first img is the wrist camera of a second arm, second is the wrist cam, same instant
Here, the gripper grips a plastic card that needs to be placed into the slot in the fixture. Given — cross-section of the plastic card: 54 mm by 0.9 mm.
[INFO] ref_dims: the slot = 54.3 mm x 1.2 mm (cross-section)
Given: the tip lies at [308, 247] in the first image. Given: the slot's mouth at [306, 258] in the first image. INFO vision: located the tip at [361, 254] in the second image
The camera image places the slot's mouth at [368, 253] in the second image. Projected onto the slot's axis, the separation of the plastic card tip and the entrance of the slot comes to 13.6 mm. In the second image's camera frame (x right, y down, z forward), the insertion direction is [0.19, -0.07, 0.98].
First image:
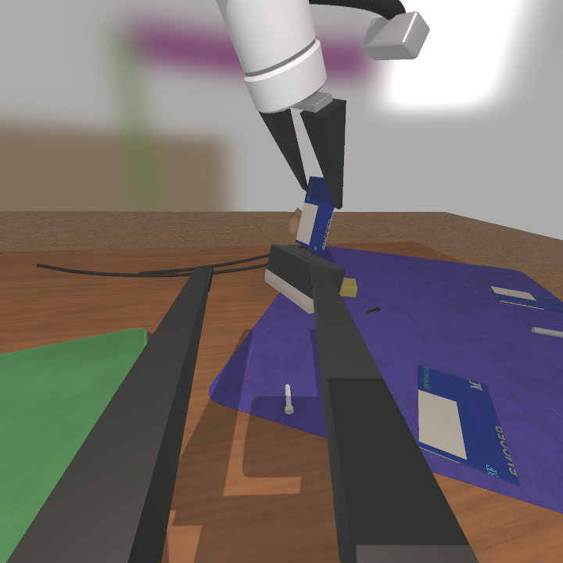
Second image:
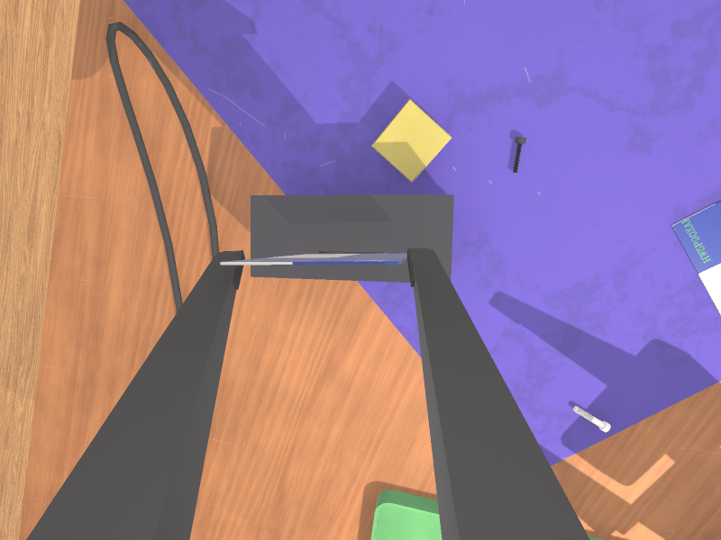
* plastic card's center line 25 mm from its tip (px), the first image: [312, 228]
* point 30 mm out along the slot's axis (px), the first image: [311, 235]
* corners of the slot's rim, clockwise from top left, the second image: [320, 251], [418, 253], [418, 255], [320, 253]
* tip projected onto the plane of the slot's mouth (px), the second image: [366, 253]
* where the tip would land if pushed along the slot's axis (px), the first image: [306, 258]

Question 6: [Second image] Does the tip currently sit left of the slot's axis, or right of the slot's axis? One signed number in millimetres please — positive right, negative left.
-1.2

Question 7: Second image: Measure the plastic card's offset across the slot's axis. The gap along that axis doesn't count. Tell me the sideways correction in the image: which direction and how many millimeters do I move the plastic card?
Right, 1.2 mm

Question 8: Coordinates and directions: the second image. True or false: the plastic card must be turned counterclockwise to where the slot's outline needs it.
False

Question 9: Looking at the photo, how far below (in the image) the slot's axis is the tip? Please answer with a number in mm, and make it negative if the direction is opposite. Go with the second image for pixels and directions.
+0.1

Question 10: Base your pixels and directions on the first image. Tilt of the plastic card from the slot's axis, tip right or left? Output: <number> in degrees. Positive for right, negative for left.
0
